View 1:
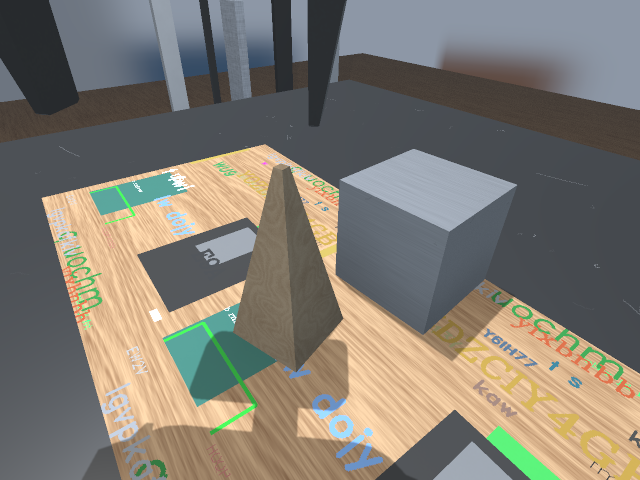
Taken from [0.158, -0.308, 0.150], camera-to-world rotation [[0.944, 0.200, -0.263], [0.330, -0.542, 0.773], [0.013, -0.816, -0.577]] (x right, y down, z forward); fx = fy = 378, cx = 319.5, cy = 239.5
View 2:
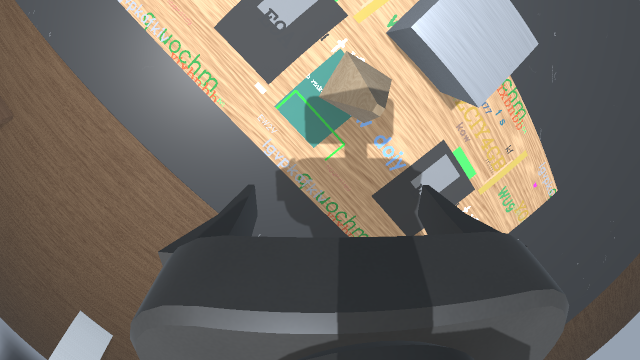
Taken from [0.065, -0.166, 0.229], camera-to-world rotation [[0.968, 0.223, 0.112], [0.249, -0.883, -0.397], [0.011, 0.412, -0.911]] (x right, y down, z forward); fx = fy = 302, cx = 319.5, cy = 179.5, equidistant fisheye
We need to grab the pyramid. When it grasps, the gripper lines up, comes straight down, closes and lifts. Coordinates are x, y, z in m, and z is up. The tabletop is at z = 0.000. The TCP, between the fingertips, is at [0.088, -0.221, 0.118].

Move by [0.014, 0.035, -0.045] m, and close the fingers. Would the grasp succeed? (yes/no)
yes
